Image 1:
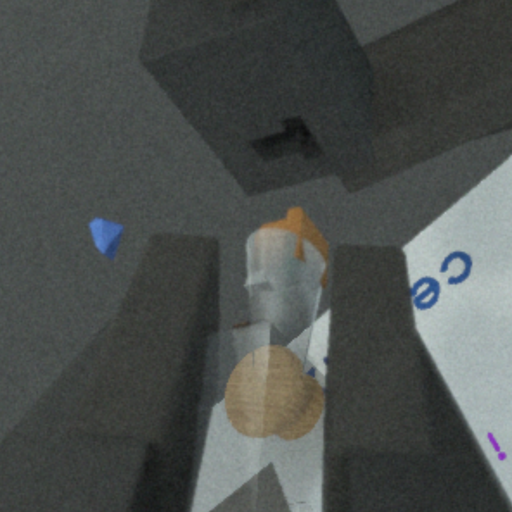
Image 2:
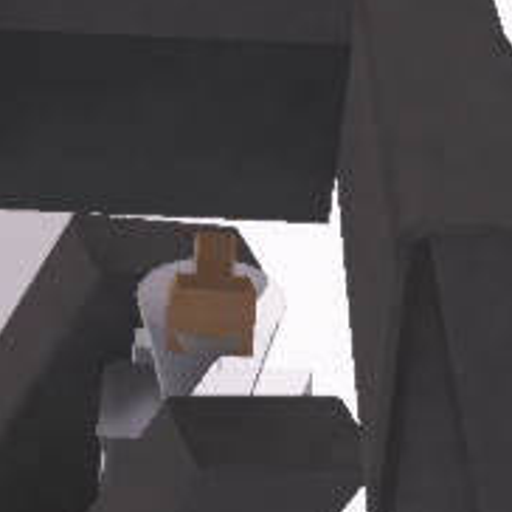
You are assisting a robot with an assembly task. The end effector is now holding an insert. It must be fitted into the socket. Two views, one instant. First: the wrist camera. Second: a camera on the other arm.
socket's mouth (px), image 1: (284, 144)
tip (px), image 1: (289, 225)
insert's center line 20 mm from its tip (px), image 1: (278, 365)
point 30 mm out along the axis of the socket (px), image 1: (268, 337)
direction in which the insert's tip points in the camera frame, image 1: [0.05, -0.84, 0.54]
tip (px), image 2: (214, 260)
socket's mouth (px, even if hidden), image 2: (218, 133)
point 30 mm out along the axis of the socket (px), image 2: (206, 359)
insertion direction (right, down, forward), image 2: [0.02, -0.75, -0.66]
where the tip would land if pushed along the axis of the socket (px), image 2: (220, 147)
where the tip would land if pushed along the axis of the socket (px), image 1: (295, 141)
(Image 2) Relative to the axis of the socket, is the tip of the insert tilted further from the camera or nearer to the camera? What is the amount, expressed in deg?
0°
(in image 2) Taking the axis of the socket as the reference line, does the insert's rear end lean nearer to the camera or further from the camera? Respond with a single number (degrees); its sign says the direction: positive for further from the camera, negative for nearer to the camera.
0
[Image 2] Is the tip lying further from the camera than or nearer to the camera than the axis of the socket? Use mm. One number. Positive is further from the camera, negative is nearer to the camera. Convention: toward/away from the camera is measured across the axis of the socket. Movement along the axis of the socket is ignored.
-1.5
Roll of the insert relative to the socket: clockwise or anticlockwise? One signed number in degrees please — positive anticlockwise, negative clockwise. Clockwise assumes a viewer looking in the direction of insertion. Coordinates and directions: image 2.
+1
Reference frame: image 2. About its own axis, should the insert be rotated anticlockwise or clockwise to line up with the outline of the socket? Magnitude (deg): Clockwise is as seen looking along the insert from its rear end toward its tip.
1° clockwise
